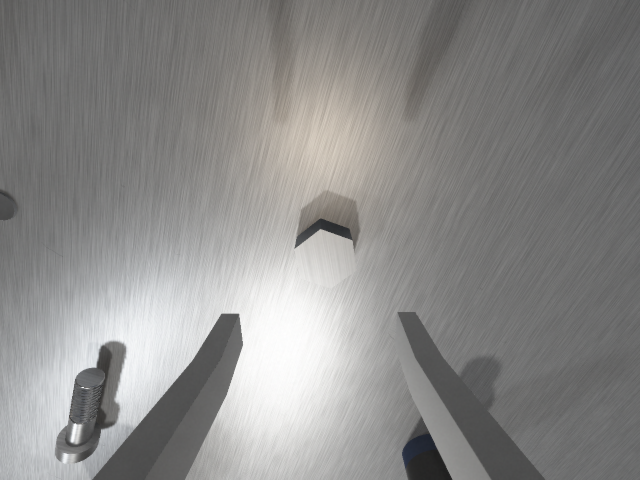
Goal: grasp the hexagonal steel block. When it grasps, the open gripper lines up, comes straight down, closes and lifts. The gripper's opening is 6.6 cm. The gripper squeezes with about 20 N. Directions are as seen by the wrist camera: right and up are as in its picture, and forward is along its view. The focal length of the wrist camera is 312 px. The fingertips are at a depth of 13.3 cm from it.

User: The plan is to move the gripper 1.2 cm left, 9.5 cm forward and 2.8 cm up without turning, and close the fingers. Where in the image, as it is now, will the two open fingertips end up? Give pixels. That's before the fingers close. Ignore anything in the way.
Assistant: (257, 254) and (348, 253)

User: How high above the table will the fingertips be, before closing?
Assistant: -0.5 cm

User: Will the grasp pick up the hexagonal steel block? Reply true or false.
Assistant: false
